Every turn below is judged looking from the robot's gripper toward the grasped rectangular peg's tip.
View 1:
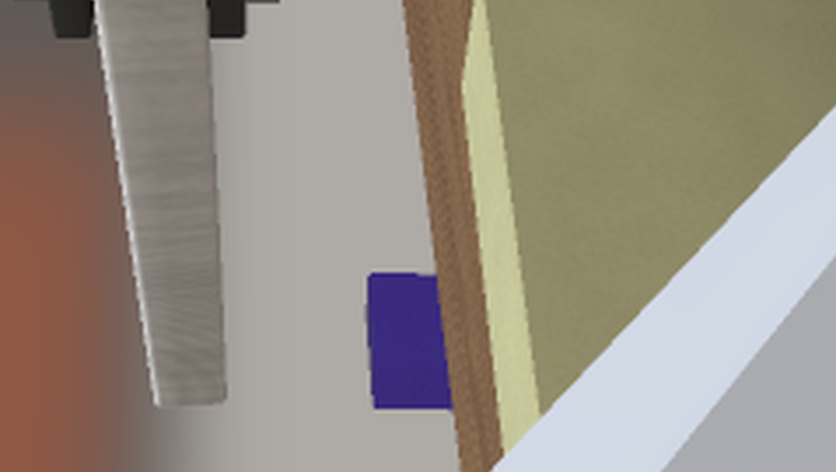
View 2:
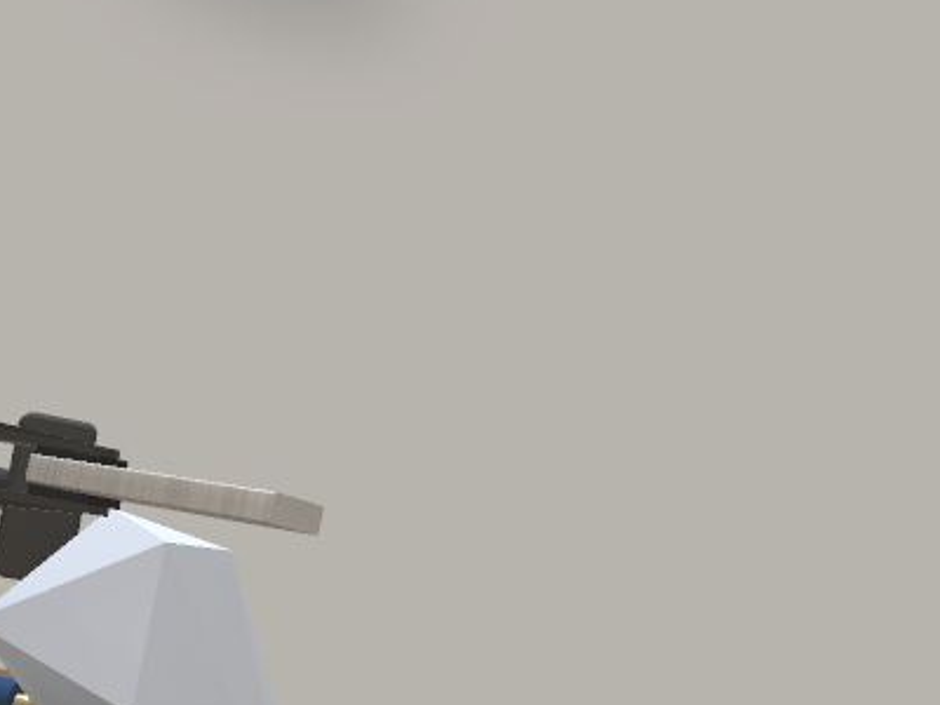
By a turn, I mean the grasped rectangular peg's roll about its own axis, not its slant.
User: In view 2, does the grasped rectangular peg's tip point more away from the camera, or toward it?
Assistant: Toward
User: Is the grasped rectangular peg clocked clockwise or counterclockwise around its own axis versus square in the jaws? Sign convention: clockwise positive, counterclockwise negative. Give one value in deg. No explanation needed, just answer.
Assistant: -3.2
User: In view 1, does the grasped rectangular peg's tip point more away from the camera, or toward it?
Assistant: Away
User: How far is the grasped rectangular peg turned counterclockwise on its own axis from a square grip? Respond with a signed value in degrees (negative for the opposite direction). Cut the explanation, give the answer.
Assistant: 3.2
